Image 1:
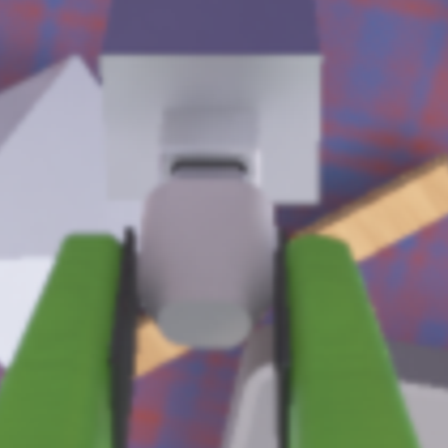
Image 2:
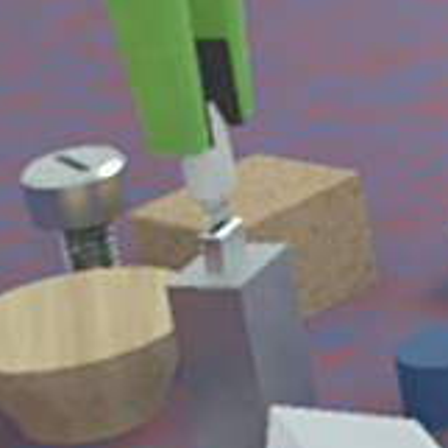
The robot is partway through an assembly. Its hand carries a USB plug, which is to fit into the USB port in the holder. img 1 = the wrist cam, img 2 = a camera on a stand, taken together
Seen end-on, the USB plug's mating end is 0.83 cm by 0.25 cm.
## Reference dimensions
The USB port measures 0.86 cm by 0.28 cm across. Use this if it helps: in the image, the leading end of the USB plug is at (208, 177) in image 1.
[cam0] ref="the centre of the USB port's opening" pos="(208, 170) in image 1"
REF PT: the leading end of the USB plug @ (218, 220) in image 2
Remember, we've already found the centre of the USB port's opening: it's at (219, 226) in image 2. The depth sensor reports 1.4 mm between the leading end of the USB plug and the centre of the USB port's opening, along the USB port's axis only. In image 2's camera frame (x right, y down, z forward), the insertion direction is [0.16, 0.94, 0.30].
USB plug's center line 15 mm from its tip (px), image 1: (206, 252)
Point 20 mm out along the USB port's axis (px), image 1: (205, 271)
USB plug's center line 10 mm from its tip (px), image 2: (210, 179)
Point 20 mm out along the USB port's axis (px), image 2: (203, 144)
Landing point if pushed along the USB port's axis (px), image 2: (219, 226)
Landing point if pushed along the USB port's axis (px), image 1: (208, 170)
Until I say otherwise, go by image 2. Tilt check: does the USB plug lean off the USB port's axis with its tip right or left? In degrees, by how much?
0 degrees
